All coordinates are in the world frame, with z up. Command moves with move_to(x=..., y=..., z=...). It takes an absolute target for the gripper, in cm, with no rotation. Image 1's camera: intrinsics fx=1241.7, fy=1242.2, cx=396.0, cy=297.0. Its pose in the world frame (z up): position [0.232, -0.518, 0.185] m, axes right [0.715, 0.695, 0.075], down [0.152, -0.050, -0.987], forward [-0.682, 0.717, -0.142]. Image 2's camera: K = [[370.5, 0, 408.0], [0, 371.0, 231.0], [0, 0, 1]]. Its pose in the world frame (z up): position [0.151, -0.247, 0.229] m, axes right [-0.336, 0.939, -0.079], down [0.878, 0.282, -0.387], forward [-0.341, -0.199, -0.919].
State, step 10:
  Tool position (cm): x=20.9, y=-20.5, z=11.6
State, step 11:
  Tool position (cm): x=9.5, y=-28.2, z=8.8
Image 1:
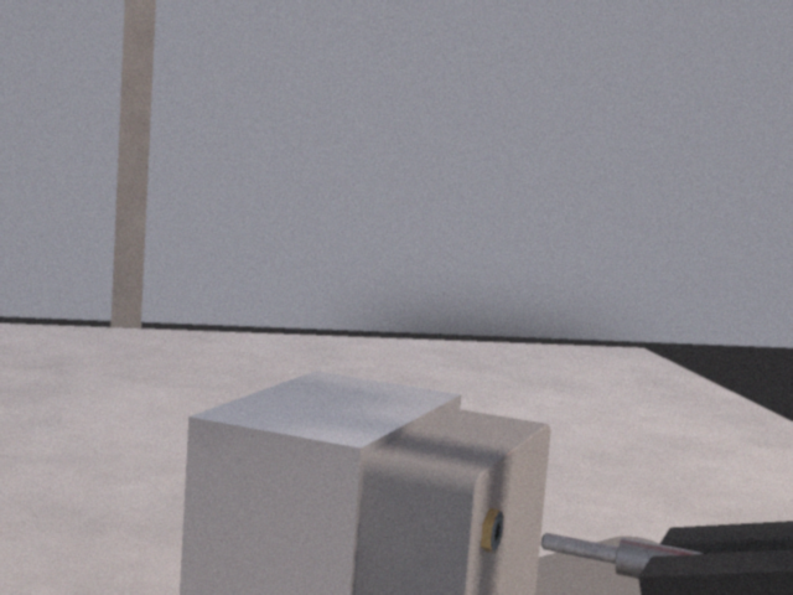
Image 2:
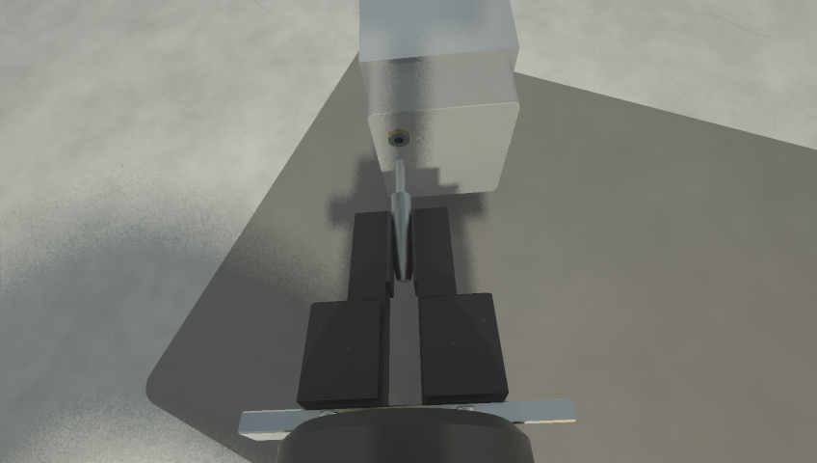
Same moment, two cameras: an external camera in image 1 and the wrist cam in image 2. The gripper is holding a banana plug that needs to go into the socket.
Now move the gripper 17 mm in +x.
move_to(x=11.2, y=-28.2, z=8.8)
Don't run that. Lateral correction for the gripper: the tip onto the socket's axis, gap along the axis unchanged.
move_to(x=9.5, y=-28.2, z=8.8)
